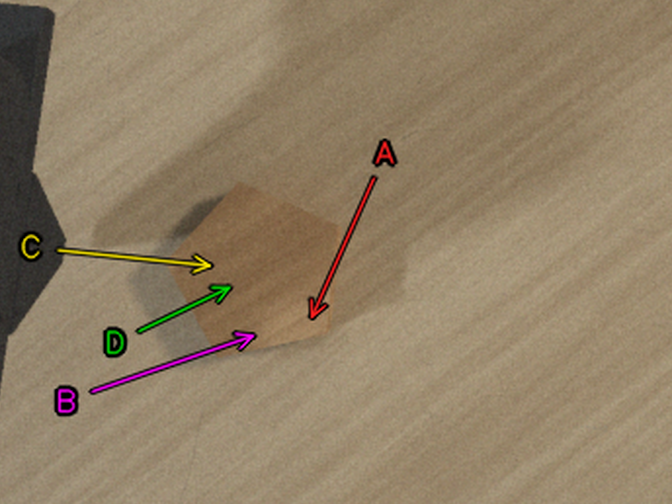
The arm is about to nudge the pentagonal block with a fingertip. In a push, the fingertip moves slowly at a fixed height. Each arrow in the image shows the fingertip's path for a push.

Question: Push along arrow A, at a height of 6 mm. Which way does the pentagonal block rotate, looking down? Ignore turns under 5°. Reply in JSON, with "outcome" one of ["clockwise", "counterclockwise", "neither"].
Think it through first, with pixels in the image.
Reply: The push goes from [374, 177] to [312, 316].
In the image, it goes mostly down.
The center of mass is at [261, 271].
The push's line passes right of the center of mass.
Pushing down, right of the center of mass, turns it clockwise.
Answer: {"outcome": "clockwise"}
